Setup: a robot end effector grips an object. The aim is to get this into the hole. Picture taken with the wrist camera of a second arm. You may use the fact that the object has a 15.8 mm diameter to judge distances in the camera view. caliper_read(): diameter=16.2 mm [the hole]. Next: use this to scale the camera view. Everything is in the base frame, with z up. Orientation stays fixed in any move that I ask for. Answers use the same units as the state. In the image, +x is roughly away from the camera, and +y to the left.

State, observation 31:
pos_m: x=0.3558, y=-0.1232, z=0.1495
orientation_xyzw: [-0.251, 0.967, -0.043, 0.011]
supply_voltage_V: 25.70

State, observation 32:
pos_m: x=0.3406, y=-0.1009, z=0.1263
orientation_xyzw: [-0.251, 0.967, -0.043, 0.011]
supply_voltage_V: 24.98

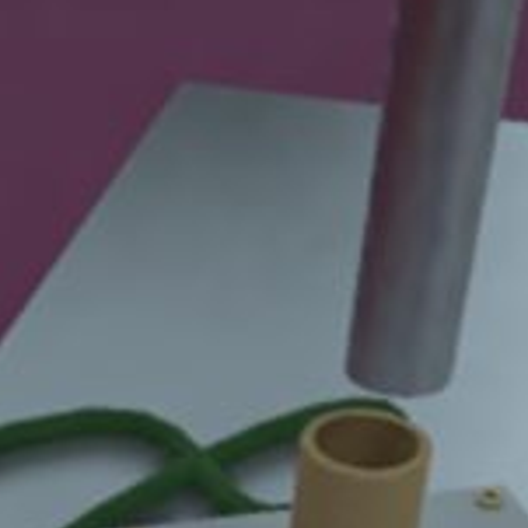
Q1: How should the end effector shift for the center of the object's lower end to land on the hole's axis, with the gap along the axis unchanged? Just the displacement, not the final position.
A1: x=0.0015, y=0.0028, z=0.0000
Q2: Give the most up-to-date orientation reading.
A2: [-0.251, 0.967, -0.043, 0.011]
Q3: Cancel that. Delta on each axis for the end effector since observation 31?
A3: x=-0.0152, y=0.0223, z=-0.0232
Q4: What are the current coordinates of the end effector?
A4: x=0.3406, y=-0.1009, z=0.1263
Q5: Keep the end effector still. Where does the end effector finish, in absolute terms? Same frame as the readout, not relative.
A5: x=0.3406, y=-0.1009, z=0.1263
